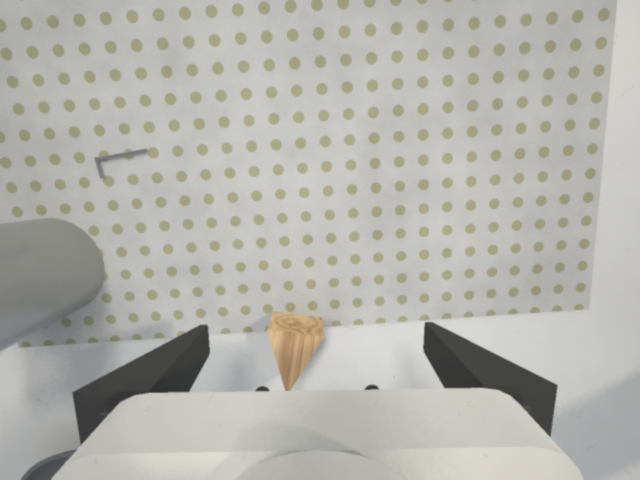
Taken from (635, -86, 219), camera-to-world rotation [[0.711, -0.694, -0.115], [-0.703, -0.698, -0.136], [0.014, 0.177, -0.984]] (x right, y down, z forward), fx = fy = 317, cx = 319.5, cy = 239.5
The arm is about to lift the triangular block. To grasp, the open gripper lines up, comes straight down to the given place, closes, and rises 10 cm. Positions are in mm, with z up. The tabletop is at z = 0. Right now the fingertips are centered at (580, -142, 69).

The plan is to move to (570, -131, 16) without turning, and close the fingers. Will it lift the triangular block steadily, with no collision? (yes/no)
no

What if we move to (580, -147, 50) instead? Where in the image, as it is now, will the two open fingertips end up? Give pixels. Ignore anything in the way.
(226, 329) and (418, 326)

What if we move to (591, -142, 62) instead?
(226, 319) and (434, 317)

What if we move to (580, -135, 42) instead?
(215, 309) and (400, 307)

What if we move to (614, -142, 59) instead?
(257, 288) and (465, 285)
